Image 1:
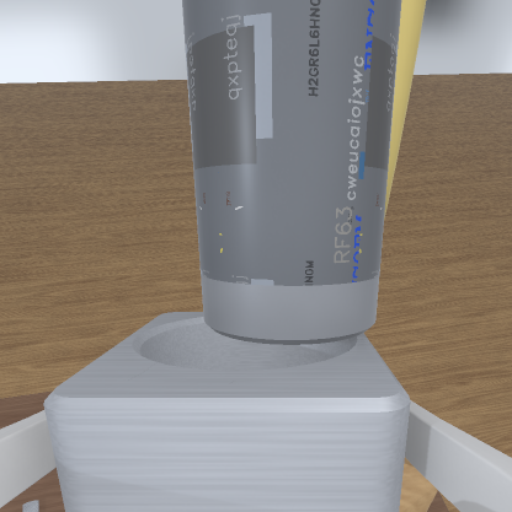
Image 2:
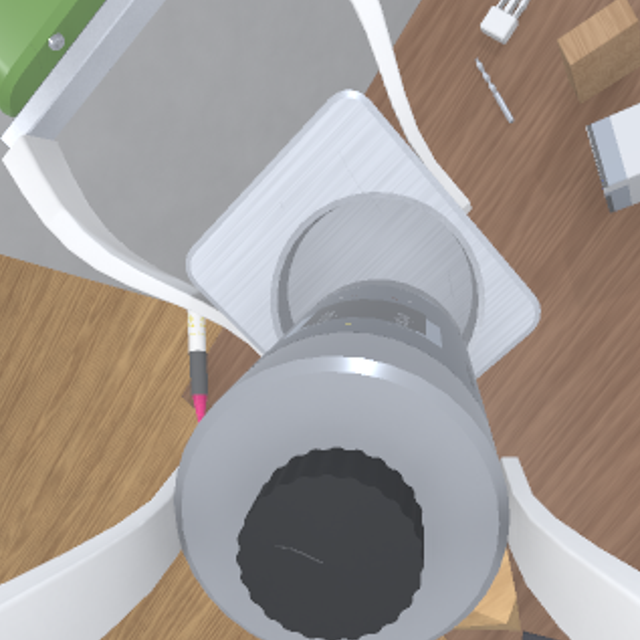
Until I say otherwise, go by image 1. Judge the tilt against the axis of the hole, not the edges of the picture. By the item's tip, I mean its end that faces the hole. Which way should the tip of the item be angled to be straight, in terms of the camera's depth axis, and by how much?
Toward the camera, 2°

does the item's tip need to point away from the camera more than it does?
no

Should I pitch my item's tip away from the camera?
No.

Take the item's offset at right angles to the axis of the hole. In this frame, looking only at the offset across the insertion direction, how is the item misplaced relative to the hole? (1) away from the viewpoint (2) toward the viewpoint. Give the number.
1

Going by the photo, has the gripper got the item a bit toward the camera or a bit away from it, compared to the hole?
A bit away from the camera, 14.7 mm.

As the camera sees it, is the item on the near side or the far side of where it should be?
the far side

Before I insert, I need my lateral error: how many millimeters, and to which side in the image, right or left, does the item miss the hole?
14.0 mm, right
